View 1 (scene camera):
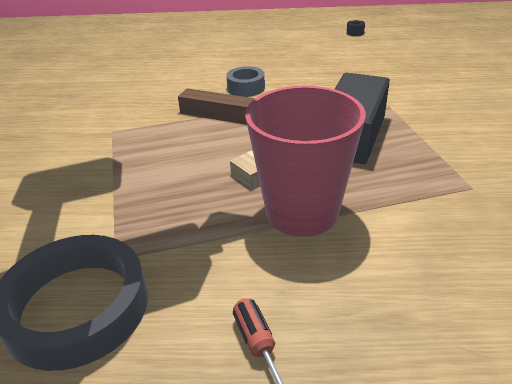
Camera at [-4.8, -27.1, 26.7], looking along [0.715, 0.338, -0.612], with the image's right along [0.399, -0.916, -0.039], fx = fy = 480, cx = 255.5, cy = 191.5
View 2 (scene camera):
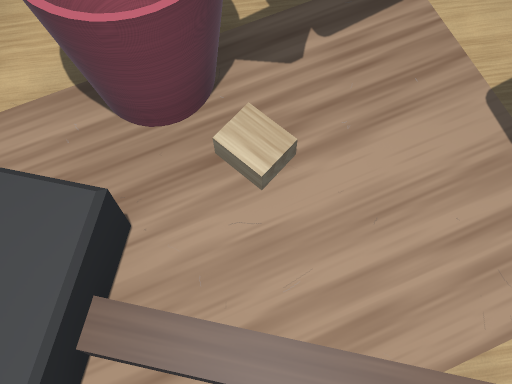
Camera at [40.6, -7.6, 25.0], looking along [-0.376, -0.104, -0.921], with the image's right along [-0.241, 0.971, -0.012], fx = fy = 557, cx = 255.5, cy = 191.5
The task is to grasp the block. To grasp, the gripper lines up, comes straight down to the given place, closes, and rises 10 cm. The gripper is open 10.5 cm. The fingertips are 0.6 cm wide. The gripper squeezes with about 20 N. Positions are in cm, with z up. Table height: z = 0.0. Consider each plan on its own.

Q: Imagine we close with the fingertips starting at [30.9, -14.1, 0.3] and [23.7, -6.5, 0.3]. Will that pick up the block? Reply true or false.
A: true

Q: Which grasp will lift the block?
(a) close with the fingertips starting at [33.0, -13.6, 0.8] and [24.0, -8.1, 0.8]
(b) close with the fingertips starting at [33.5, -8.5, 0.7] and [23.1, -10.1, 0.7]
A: (a)

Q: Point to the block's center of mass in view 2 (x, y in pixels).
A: [255, 146]
